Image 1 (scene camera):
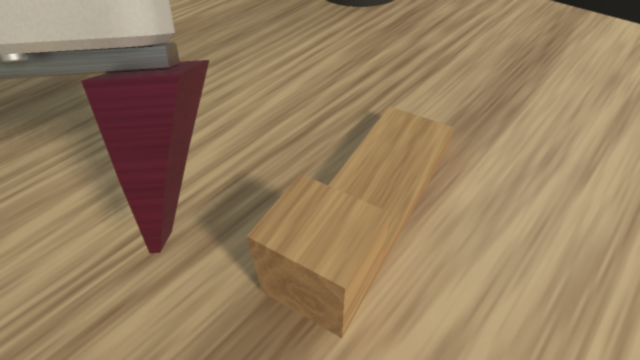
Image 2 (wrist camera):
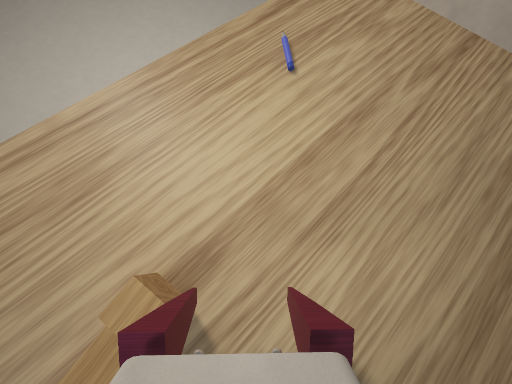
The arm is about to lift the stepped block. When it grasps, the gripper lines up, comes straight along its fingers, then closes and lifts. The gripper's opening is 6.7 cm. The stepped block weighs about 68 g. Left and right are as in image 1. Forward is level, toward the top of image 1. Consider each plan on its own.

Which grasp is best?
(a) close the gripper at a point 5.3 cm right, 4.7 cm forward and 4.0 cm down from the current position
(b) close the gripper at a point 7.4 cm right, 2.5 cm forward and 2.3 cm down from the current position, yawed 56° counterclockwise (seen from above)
(b)

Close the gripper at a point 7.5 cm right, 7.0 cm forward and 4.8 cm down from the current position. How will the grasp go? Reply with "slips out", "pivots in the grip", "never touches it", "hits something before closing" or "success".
hits something before closing

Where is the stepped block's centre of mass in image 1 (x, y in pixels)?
(355, 213)
